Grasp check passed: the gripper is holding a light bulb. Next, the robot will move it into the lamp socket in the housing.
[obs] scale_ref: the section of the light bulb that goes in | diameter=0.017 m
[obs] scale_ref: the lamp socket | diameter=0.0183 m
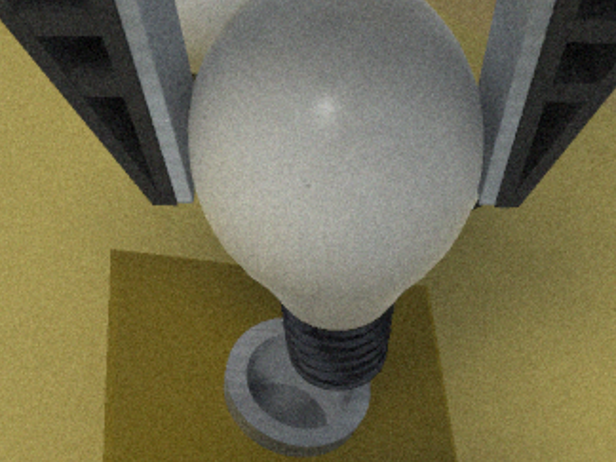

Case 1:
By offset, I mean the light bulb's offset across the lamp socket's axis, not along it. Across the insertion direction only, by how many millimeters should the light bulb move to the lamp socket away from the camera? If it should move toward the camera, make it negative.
-5.5 mm
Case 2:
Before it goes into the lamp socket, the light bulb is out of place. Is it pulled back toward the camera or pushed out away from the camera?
Pushed out
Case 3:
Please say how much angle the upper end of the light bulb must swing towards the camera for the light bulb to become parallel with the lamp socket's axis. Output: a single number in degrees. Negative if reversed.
-5
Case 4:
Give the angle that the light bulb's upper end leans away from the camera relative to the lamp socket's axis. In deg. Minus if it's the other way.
-5
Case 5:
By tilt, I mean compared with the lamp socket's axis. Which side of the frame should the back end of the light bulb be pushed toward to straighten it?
Right
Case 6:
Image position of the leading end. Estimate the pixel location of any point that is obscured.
(337, 349)
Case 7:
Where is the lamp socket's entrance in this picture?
(300, 379)
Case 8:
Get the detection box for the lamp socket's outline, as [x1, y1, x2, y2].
[246, 333, 352, 428]
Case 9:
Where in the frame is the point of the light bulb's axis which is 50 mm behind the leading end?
(336, 25)
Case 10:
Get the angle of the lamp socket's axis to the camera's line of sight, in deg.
33 deg
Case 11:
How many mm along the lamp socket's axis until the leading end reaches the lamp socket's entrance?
4.5 mm
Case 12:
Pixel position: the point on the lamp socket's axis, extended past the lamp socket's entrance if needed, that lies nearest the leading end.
(306, 365)
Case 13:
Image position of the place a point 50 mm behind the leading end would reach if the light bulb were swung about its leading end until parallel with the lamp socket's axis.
(478, 46)
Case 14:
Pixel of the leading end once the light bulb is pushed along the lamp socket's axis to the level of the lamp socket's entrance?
(330, 364)
